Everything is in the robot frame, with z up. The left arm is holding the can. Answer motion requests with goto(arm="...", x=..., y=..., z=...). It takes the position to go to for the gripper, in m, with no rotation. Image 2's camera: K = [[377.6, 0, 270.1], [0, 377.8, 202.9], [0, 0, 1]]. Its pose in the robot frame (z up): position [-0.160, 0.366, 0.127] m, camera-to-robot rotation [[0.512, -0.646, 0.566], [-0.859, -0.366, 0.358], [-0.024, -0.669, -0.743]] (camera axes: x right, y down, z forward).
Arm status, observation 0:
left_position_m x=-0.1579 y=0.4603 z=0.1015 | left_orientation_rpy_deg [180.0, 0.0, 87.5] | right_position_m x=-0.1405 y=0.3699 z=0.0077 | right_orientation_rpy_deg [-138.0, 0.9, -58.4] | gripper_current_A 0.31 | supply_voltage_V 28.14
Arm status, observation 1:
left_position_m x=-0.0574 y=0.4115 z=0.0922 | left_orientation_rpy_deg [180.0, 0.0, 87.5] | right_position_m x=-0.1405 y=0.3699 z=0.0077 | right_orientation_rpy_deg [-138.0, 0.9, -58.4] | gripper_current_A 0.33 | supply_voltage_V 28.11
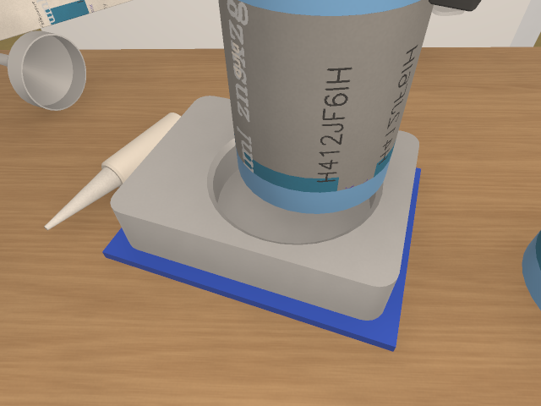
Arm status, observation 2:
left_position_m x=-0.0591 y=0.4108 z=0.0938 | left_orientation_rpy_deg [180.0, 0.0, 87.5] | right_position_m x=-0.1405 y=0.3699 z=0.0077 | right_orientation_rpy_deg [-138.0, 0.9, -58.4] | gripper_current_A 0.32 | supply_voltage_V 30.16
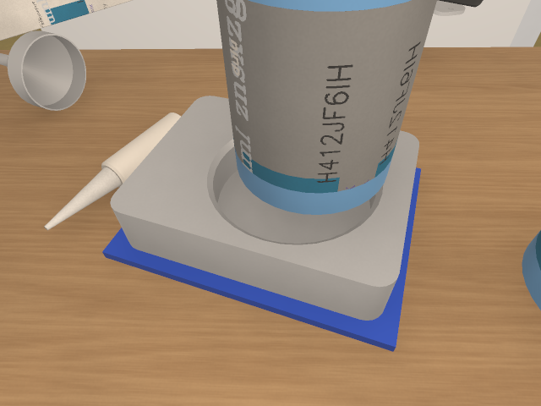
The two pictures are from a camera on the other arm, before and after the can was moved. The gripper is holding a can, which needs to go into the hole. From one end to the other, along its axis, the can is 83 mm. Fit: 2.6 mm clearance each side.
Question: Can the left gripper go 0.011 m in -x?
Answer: goto(arm="left", x=-0.0701, y=0.4108, z=0.0938)
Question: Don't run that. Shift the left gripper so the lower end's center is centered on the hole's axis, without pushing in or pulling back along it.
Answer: goto(arm="left", x=-0.0667, y=0.4142, z=0.0938)
